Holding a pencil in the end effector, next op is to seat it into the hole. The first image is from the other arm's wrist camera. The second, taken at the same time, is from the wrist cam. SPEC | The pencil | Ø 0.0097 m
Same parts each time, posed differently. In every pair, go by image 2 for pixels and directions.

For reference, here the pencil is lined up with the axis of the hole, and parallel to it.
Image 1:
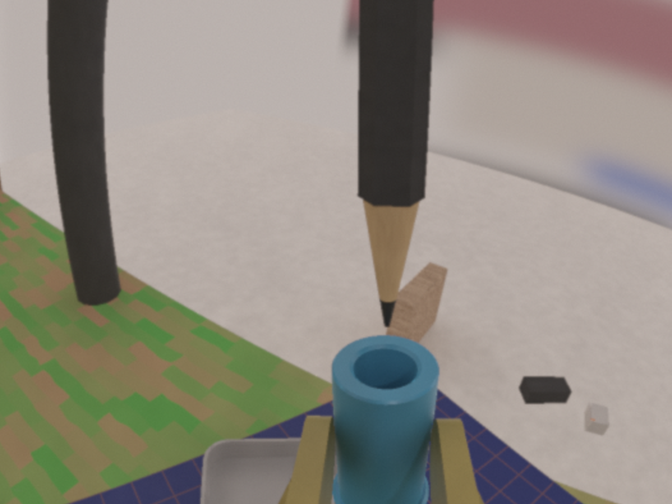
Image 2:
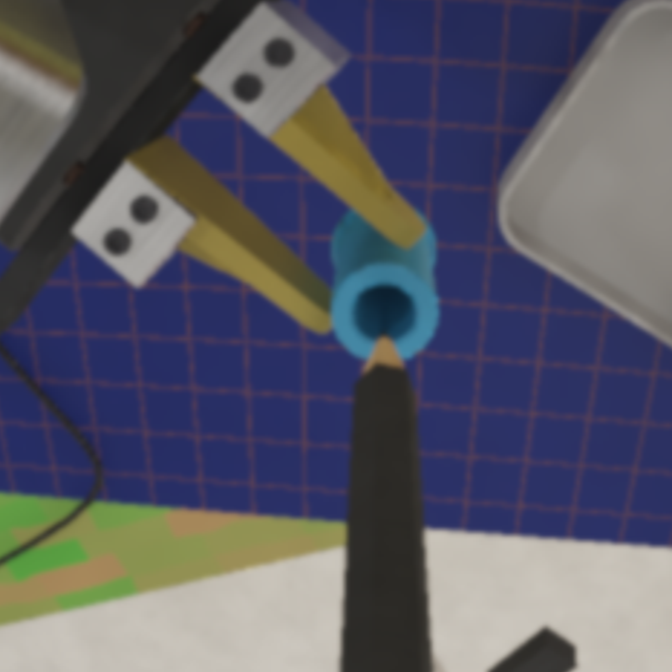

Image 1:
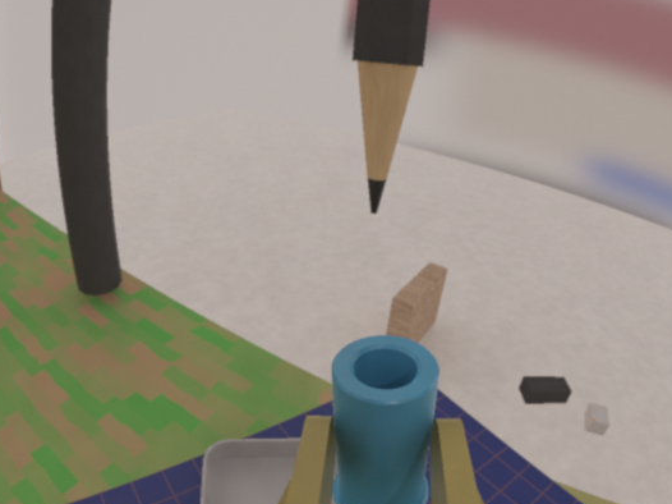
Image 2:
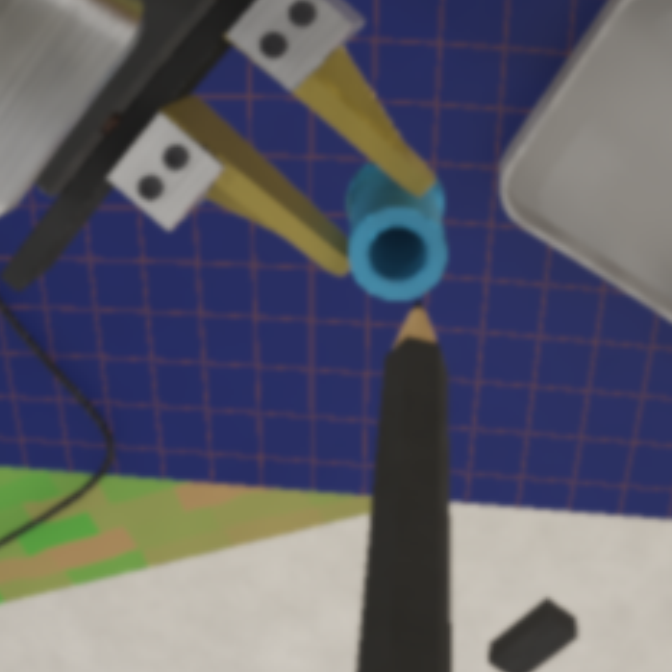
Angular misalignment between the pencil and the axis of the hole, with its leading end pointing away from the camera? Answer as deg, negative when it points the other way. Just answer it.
-3
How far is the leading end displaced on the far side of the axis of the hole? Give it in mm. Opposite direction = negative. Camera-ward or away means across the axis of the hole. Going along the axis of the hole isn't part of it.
-0.4
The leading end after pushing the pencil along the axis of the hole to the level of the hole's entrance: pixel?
(413, 252)
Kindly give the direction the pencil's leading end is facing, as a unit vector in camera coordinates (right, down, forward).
[0.06, -0.57, 0.82]
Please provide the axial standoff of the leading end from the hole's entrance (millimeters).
27.3 mm
